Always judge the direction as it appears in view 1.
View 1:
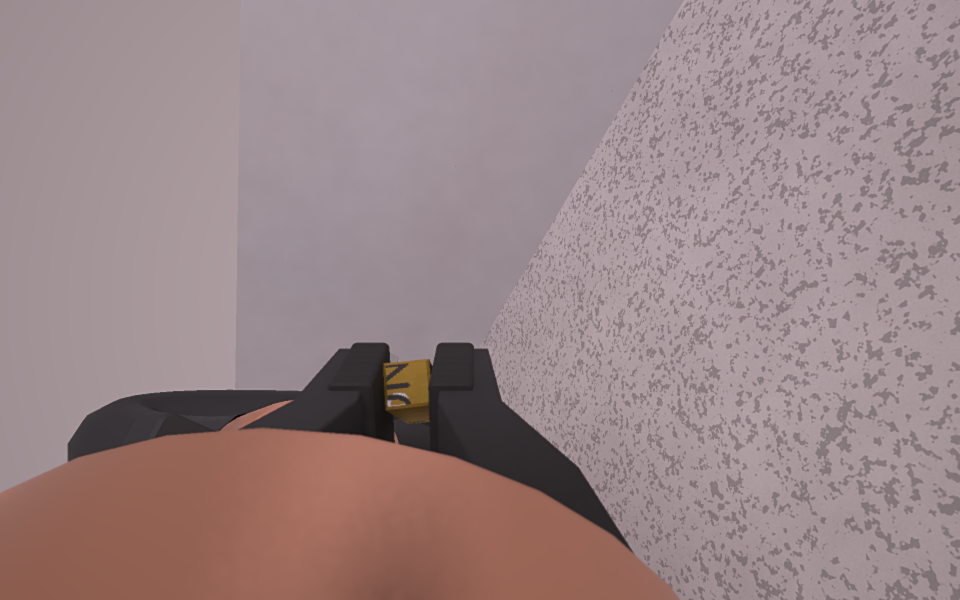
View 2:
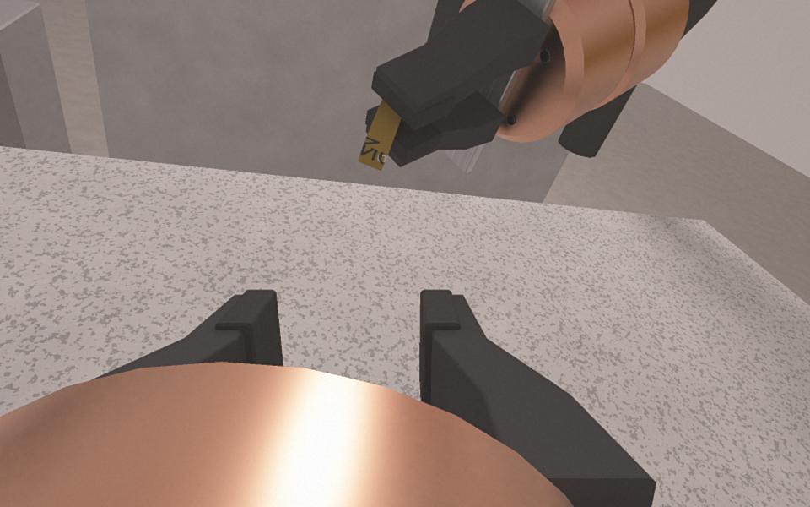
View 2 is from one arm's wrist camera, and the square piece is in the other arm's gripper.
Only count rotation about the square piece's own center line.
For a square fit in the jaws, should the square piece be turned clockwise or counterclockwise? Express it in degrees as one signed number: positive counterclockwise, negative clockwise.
-6

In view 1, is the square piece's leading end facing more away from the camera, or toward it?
away

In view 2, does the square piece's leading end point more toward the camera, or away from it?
toward
